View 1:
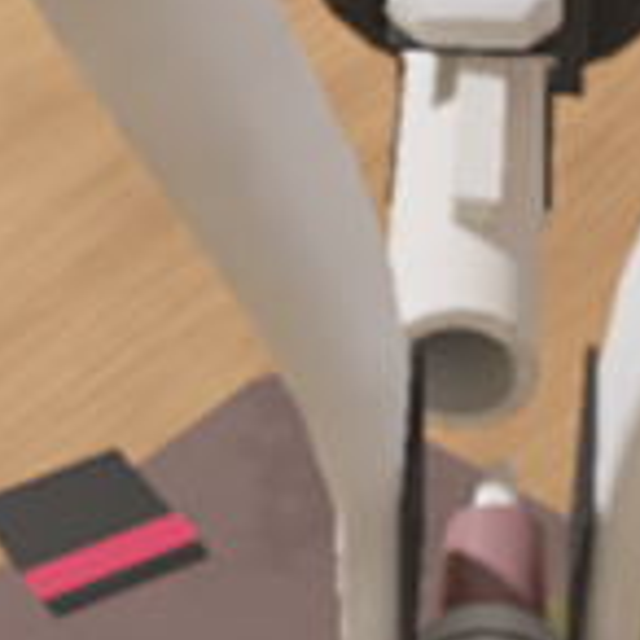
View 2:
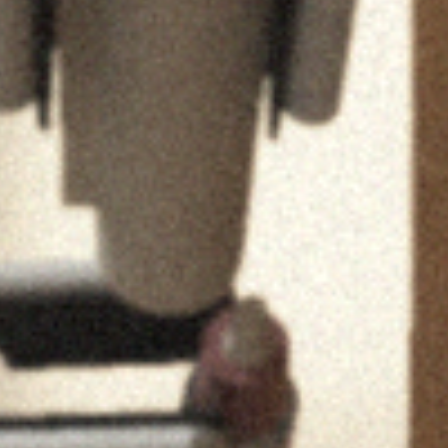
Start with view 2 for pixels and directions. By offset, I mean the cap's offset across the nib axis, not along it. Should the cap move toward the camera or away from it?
toward
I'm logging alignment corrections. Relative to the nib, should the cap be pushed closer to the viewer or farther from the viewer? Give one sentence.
It should be pushed closer to the viewer.
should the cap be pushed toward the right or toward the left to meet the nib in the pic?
toward the right
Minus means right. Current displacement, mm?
6.3 mm
